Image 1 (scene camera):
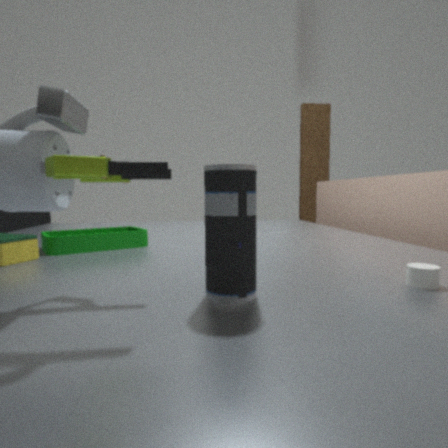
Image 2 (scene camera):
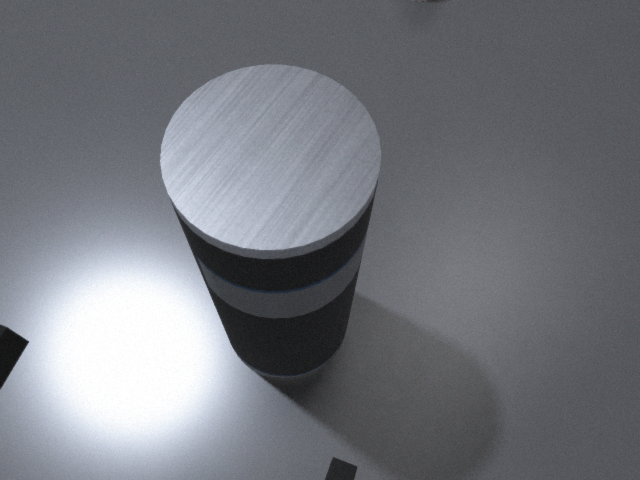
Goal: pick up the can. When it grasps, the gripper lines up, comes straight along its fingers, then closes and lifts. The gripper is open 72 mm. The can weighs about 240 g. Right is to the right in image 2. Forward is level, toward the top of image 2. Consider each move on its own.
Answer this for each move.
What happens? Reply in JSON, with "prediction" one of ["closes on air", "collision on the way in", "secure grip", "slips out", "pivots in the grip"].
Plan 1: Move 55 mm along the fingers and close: {"prediction": "secure grip"}
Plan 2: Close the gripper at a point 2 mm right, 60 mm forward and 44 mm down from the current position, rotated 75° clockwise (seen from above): {"prediction": "slips out"}
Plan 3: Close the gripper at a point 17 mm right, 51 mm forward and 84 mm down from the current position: {"prediction": "secure grip"}
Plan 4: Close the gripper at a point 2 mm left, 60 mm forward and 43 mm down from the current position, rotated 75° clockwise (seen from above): {"prediction": "slips out"}
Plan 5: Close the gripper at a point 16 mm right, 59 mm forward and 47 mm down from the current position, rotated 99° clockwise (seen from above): {"prediction": "secure grip"}
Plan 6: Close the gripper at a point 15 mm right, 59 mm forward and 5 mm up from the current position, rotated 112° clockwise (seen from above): {"prediction": "secure grip"}
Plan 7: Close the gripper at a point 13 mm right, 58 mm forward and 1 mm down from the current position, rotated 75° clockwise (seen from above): {"prediction": "secure grip"}
